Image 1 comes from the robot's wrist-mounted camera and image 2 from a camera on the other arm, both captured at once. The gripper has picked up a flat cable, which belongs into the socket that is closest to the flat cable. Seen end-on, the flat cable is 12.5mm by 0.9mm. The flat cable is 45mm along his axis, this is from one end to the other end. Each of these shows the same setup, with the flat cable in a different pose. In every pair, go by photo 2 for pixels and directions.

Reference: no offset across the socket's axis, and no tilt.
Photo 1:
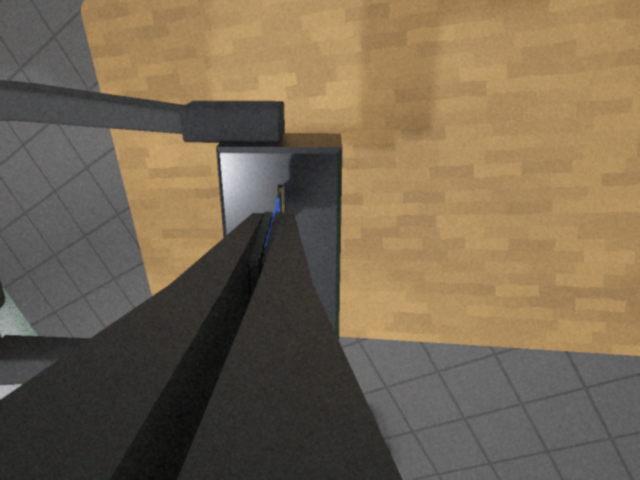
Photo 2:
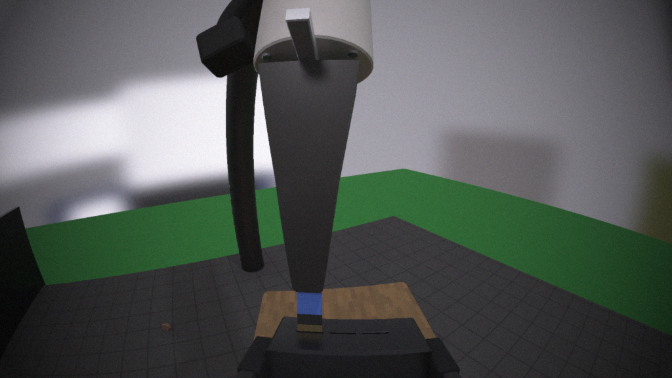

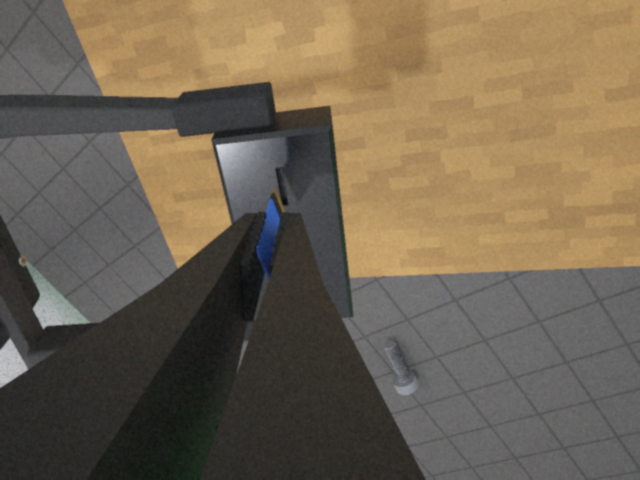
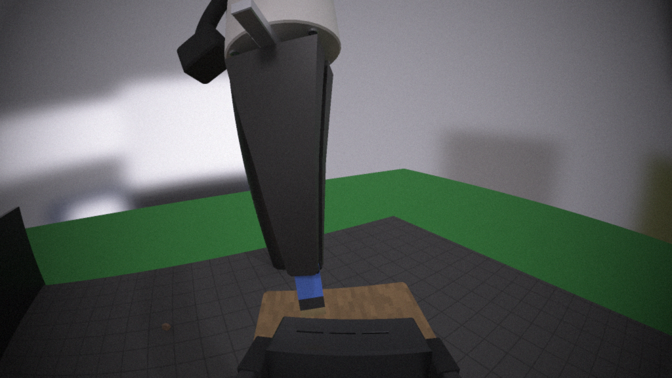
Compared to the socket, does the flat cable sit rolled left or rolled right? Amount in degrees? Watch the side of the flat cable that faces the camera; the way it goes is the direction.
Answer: 12° right
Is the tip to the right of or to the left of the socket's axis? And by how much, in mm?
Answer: 2.1 mm right
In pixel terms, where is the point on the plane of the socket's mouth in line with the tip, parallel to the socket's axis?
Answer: (314, 332)
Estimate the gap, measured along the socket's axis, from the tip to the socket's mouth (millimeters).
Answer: 9.7
